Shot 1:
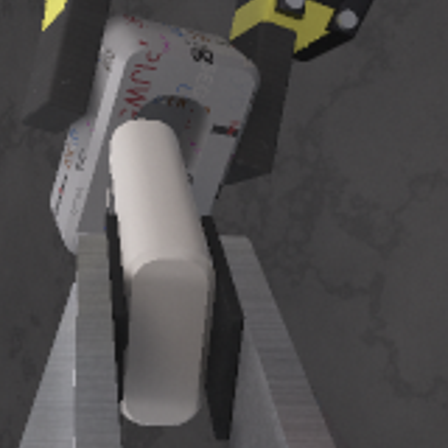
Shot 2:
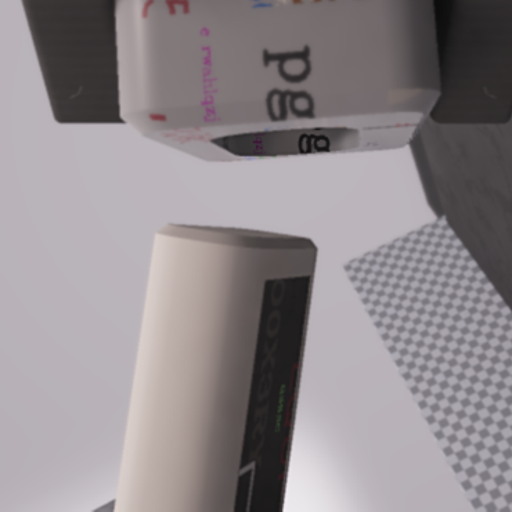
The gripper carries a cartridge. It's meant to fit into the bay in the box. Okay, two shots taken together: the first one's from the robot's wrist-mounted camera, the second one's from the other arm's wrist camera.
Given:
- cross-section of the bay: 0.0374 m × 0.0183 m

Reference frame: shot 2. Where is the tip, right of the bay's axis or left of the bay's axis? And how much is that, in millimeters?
7.0 mm left

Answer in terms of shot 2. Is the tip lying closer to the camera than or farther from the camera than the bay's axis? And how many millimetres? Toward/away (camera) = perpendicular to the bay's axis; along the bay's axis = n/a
0.9 mm farther

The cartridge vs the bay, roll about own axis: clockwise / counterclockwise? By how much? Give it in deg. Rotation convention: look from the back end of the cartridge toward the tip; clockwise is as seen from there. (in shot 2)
14° counterclockwise

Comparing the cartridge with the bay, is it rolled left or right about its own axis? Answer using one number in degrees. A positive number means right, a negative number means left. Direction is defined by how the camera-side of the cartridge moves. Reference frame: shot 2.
-14

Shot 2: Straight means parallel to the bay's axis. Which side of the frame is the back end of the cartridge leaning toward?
Left

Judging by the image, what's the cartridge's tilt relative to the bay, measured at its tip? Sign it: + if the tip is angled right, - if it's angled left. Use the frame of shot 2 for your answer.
12°

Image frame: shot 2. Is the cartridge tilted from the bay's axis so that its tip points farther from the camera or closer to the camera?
Closer

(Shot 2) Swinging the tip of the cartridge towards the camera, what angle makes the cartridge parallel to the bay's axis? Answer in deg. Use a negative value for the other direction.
-2
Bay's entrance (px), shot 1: (156, 172)
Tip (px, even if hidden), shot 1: (140, 190)
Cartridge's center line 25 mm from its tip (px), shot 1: (149, 243)
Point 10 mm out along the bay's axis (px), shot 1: (169, 192)
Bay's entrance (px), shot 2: (291, 144)
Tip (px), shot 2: (244, 231)
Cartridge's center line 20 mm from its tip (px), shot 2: (223, 384)
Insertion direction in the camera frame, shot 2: [-0.07, -0.99, 0.12]
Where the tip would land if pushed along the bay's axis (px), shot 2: (239, 148)
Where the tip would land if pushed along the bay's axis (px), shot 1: (127, 169)

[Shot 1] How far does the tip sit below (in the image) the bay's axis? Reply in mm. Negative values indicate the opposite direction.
-1.5

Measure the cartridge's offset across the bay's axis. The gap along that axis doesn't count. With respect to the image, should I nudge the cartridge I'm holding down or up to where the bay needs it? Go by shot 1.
down

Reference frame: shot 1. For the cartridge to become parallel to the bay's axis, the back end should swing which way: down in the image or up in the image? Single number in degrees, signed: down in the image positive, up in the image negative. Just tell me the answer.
2

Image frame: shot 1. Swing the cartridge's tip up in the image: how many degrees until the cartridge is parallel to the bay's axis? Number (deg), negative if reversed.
2
